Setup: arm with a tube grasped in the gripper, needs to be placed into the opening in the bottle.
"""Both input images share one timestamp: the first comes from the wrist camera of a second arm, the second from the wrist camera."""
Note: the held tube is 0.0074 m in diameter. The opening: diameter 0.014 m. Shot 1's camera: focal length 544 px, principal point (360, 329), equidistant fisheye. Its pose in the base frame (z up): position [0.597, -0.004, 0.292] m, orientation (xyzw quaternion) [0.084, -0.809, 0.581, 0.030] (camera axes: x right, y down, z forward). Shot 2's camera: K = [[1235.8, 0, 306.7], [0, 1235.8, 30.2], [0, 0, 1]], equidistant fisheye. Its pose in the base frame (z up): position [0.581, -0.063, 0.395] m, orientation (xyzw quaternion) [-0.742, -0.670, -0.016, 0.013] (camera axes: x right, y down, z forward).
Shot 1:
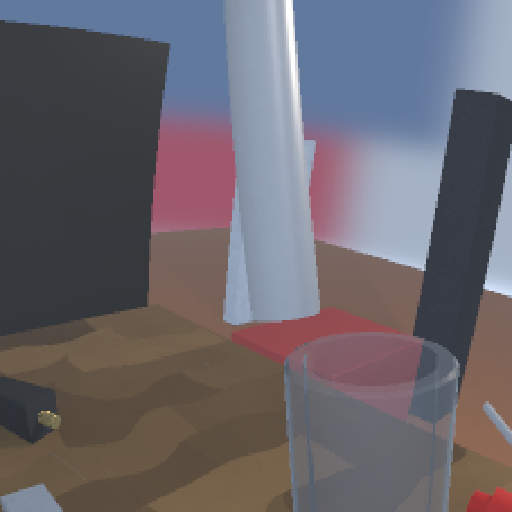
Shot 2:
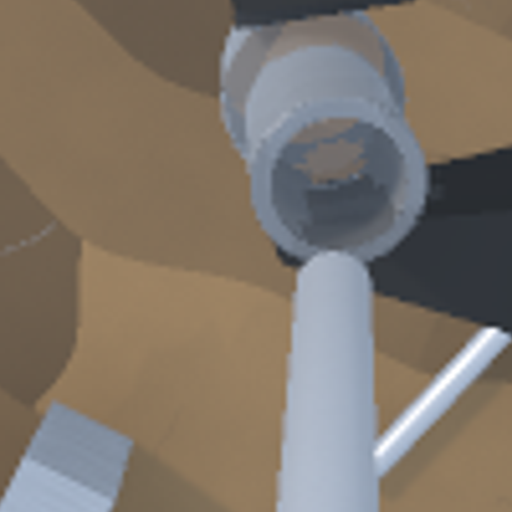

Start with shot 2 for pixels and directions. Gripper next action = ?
Swing the tube's rear end 6 deg right and 5 deg to the near side, pivoting on its leading end. Shift the tube 3.1 mm right and 8.8 mm to the near side. Then push it straight in.
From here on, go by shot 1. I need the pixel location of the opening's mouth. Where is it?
(371, 358)
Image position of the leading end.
(286, 314)
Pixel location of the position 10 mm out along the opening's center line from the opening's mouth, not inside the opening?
(371, 262)
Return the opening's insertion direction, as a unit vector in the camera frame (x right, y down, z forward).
[0.00, 0.95, 0.31]
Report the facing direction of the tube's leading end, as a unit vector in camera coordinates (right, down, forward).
[0.09, 0.97, 0.21]
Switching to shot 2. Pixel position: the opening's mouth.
(339, 184)
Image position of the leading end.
(333, 285)
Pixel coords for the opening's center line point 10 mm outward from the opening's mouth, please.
(348, 213)
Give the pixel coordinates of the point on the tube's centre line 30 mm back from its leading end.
(329, 454)
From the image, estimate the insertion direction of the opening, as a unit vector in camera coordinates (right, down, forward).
[-0.06, -0.15, 0.99]
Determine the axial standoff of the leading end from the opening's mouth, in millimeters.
4.0 mm
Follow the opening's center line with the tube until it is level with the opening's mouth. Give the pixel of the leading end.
(330, 271)
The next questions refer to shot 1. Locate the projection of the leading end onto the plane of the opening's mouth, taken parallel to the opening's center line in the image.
(287, 349)
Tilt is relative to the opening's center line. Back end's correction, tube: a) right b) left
a
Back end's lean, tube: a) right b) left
b
